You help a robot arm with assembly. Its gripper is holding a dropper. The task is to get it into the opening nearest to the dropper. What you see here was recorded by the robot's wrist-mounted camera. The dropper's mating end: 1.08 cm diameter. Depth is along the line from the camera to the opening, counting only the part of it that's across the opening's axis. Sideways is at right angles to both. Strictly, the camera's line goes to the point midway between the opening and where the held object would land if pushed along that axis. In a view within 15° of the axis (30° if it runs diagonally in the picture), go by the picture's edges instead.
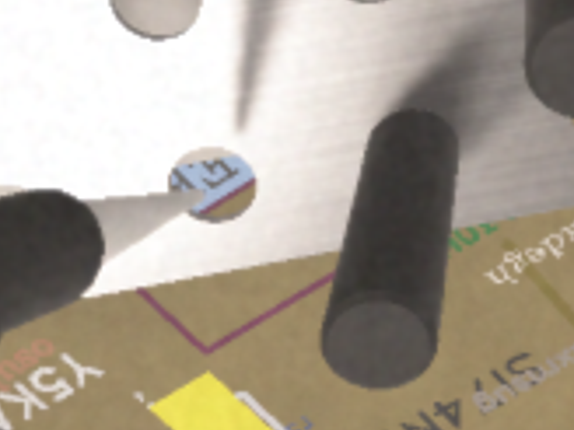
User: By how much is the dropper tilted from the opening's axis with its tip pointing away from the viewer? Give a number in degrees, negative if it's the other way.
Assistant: 16
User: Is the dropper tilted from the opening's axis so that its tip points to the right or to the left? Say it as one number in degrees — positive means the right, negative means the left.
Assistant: 18
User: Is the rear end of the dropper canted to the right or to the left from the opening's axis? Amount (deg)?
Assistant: 18° left
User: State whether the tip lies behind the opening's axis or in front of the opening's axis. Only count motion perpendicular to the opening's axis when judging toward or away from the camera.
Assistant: in front
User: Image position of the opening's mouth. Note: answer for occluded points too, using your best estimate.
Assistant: [212, 185]
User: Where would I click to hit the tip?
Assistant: [197, 196]
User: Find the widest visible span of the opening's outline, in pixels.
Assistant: 90
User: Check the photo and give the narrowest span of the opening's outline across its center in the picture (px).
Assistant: 76
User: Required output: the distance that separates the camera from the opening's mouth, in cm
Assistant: 24.1 cm
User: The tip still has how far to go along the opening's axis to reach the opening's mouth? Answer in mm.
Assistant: 11.2 mm
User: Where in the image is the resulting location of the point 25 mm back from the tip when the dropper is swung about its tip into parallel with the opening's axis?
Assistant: [155, 290]
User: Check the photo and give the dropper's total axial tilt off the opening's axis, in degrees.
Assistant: 23
